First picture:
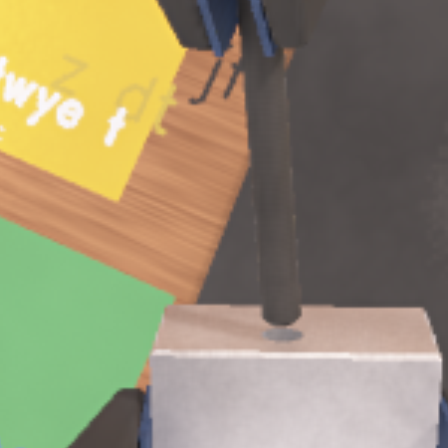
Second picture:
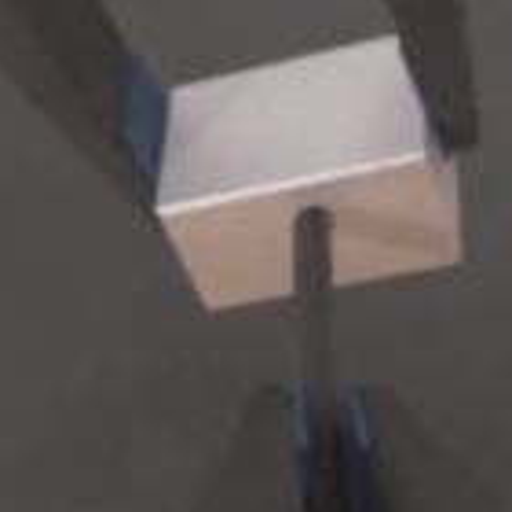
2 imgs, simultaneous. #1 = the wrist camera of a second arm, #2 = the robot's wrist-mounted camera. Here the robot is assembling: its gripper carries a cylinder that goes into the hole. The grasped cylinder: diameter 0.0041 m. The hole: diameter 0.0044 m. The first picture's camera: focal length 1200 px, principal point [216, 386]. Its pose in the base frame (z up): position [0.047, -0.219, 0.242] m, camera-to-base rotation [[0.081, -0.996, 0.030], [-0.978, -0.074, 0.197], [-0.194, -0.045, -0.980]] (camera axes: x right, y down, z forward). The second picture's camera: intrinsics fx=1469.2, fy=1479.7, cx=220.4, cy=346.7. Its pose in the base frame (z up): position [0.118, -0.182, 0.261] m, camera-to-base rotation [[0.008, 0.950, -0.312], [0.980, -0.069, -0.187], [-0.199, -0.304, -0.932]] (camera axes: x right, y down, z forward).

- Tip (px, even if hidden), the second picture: [310, 223]
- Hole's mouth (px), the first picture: [282, 334]
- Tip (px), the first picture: [282, 321]
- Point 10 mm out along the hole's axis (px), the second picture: [312, 289]
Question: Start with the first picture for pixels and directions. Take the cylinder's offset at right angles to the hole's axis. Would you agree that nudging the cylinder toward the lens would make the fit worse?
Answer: Yes
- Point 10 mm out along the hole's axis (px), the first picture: [283, 242]
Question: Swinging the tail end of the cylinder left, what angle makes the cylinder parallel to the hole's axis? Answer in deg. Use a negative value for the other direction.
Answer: -5
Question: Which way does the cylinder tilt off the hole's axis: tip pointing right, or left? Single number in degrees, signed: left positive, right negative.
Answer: -5
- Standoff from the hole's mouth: 1.9 mm
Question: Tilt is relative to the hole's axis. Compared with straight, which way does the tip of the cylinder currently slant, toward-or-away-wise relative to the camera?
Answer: Away from the camera
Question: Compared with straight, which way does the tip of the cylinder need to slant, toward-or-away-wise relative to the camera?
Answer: Toward the camera
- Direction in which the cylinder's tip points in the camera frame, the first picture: [0.09, 0.90, 0.42]
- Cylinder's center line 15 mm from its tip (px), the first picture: [271, 180]
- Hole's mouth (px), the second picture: [315, 221]
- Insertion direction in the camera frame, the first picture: [0.00, 0.93, 0.36]
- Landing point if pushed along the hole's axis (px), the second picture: [311, 210]
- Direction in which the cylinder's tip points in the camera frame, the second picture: [0.02, -0.69, 0.73]
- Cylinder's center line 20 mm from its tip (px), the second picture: [316, 356]
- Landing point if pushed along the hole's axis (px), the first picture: [281, 339]
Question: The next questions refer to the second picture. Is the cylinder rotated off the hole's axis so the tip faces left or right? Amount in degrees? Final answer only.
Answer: 3° left
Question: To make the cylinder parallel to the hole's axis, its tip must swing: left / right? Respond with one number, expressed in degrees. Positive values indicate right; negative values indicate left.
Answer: 3
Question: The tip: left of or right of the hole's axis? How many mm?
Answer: 0.5 mm left
